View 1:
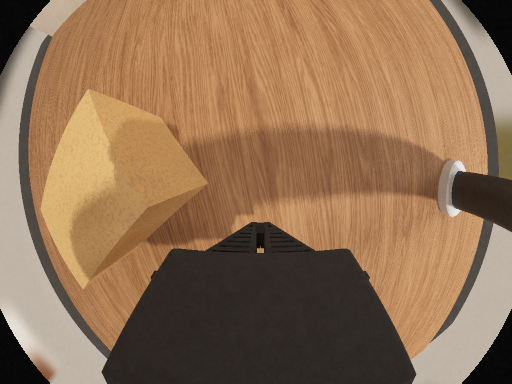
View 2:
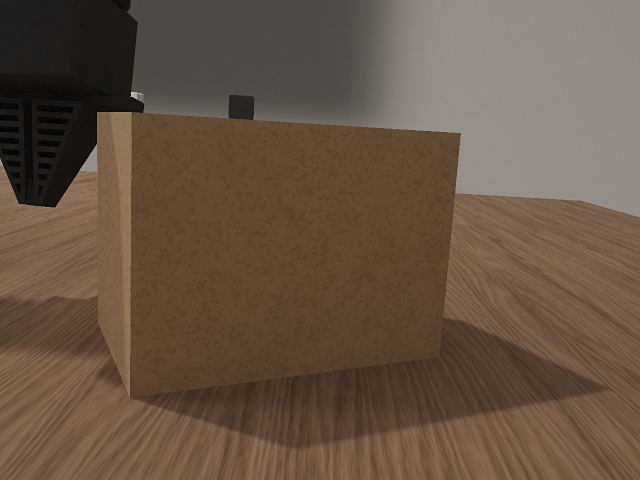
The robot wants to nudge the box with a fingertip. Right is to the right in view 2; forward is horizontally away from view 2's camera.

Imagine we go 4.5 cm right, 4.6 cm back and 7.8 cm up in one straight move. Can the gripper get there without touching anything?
Yes.
